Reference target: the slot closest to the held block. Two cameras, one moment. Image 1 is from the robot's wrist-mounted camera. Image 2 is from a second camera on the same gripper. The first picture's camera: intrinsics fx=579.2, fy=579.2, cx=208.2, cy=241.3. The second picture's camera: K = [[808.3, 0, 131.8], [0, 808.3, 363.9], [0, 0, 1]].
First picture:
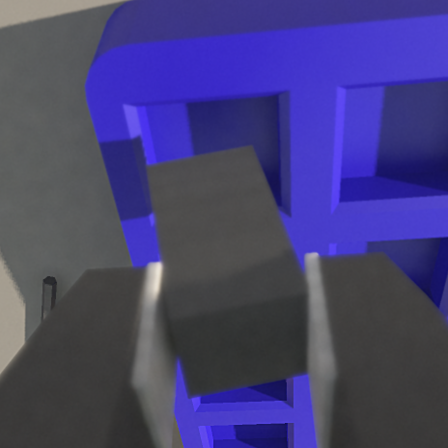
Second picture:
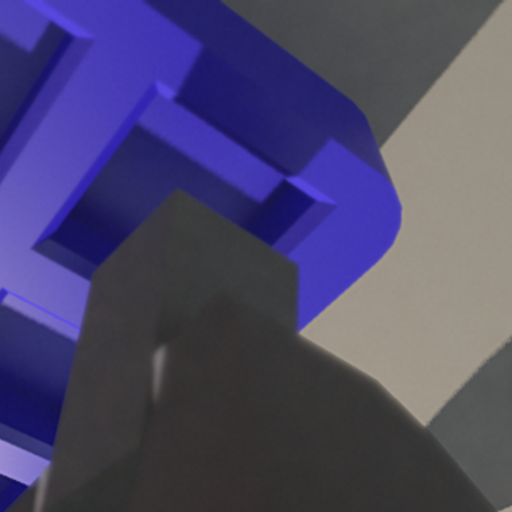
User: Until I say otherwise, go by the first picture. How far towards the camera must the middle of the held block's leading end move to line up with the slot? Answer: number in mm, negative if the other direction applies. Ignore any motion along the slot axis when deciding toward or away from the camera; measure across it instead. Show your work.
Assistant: The first picture: tip at (205,196), slot at (213,165)
The second picture: tip at (192,269), slot at (180,227)
Let g be the gap along the axis, d the offset away from the first picture's camera, and s the offset to the right in the first picture
s ≈ -1.2 mm
In the first picture it looks 4.9 mm out along the axis: 0.59 g + 0.81 d + 0.01 s = 4.9
In the second picture it looks 4.5 mm out along the axis: 0.56 g - 0.6 d + 0.57 s = 4.5
Solving: g = 8.8 mm, d = -0.4 mm
Answer: -0.4
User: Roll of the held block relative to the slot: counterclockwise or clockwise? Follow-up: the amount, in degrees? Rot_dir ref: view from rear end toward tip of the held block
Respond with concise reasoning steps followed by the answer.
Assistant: Across its tip, its midline runs from (155,206) to (254,187)
Matched to the slot, that would run from (155,206) to (254,187)
So it's rolled about 0°
Answer: 0°
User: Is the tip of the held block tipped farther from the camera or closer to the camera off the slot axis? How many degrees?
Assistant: 1° farther
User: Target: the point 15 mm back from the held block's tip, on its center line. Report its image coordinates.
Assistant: (222,263)
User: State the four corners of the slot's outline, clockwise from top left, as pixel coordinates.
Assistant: (134,112), (279,100), (282,212), (158,220)
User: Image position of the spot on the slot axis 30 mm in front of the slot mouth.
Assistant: (210,302)
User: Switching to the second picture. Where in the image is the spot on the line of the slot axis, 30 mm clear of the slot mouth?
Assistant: (187,417)
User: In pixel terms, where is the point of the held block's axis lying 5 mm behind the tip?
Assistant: (188,303)
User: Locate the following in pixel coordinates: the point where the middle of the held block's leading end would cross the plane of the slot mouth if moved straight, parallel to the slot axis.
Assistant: (190,223)
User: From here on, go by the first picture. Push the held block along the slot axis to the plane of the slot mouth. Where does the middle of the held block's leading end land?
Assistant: (206,163)
